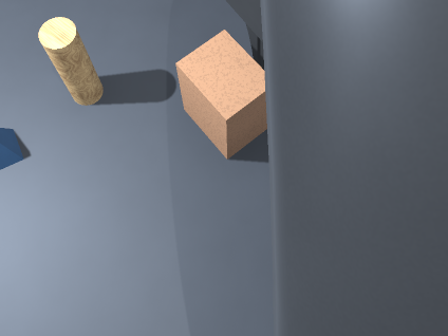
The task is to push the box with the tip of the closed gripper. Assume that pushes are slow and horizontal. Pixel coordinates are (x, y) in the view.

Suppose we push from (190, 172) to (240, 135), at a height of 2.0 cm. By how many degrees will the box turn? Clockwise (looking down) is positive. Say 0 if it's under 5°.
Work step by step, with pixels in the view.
In the view, it goes mostly right.
The center of mass is at (226, 97). Projected to the push's height, it's at (226, 109).
The push's line passes below the center of mass.
Pushing right, below the center of mass, turns it counterclockwise.
Answer: -28
